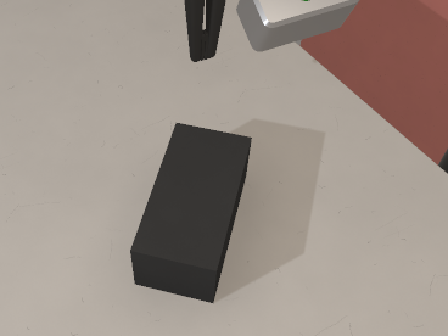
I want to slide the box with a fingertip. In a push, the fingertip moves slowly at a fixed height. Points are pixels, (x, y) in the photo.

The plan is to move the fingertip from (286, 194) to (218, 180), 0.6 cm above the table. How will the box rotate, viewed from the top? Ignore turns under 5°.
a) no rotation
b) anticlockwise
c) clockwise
b

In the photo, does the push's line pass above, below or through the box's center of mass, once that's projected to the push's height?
Above it
